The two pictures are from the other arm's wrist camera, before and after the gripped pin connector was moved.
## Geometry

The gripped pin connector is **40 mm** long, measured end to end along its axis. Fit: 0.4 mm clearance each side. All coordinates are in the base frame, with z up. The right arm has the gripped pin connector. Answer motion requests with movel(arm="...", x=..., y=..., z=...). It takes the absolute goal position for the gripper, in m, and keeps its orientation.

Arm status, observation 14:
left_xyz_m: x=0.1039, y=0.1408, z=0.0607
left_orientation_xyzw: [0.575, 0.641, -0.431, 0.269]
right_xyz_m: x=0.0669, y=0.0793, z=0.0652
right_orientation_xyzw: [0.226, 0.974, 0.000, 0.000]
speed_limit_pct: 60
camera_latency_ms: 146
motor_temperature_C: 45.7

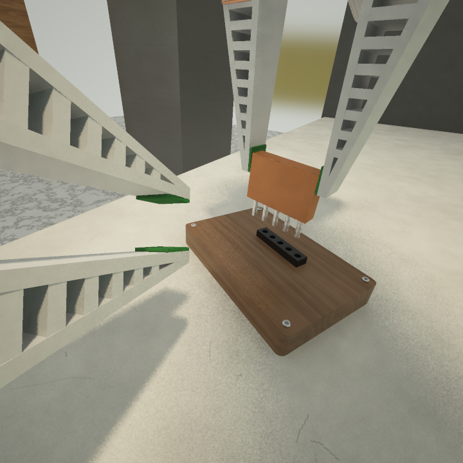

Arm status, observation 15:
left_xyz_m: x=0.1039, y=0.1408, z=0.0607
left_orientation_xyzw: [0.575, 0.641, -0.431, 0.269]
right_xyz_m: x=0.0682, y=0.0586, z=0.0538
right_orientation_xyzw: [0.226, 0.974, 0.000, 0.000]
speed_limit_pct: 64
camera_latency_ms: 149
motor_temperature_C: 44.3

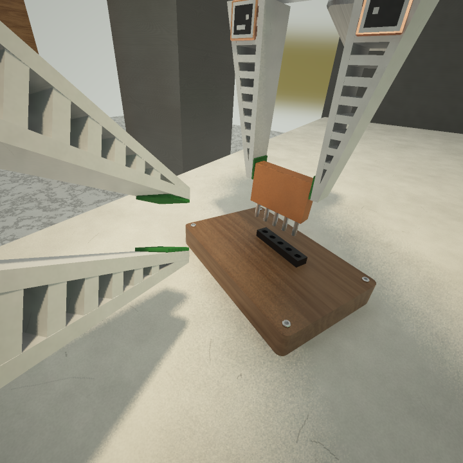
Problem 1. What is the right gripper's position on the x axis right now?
0.0682 m
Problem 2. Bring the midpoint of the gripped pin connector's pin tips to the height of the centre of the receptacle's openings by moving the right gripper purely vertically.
movel(arm="right", x=0.0682, y=0.0586, z=0.0497)
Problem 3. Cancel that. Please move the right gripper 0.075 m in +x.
movel(arm="right", x=0.1432, y=0.0586, z=0.0538)
